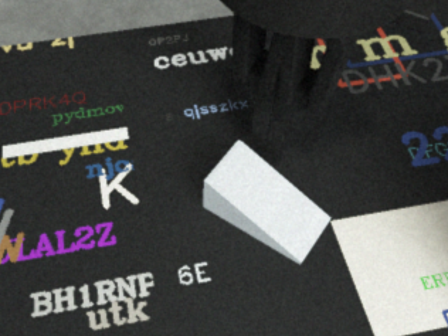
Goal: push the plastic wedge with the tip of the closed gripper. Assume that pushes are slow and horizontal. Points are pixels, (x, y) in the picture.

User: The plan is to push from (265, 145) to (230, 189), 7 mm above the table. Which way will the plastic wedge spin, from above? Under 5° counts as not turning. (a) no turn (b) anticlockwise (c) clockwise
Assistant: b
